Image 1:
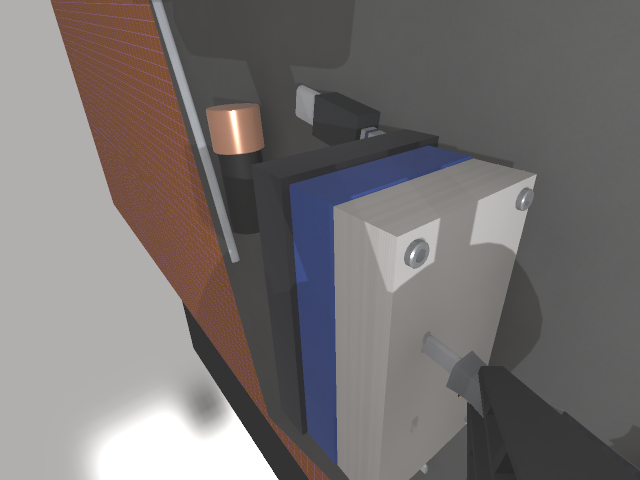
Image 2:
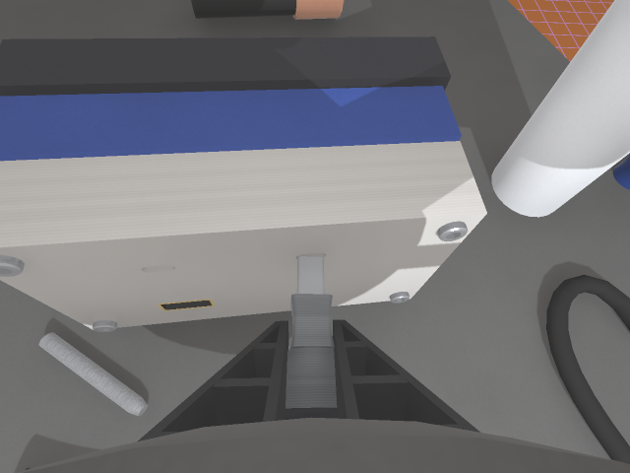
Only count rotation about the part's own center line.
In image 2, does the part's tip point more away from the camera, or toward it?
Away
